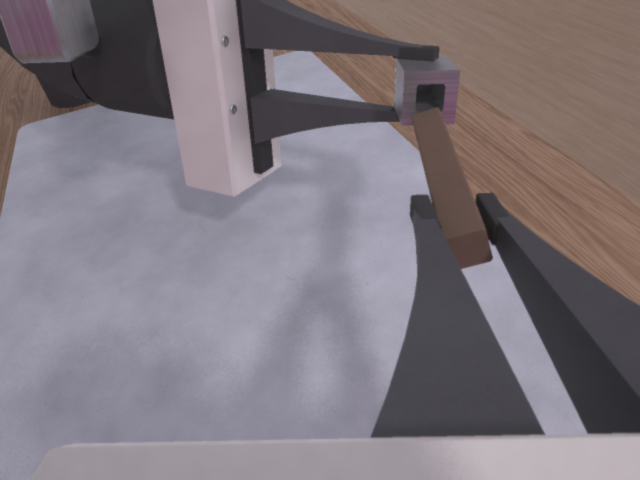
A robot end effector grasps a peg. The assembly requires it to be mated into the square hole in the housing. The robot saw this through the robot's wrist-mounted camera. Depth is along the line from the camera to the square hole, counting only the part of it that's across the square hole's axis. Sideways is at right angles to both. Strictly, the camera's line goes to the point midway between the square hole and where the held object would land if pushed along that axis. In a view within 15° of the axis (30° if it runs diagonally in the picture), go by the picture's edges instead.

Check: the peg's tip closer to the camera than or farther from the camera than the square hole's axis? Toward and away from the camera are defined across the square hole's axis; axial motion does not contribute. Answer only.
Farther
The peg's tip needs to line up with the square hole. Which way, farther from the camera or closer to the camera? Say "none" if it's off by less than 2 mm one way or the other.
Closer
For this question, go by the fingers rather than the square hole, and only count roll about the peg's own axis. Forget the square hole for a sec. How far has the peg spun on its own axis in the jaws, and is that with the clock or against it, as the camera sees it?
20 degrees against the clock
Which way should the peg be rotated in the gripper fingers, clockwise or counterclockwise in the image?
Clockwise
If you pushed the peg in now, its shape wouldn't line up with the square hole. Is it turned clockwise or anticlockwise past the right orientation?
It's turned anticlockwise past it.
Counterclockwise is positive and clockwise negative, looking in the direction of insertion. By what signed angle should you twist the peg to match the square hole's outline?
-20°
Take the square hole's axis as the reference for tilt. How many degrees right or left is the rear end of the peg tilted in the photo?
4° left.
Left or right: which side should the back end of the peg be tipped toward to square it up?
Right
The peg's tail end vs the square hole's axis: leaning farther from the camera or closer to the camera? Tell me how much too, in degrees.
Farther, 1°
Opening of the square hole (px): [430, 98]
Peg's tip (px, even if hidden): [428, 123]
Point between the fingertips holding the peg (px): [451, 204]
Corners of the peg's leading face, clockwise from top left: [411, 116], [437, 107], [444, 131], [418, 139]
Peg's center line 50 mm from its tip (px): [445, 179]
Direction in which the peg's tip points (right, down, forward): [0.06, -0.56, 0.83]
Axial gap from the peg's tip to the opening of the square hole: 9 mm
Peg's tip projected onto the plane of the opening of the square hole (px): [424, 117]
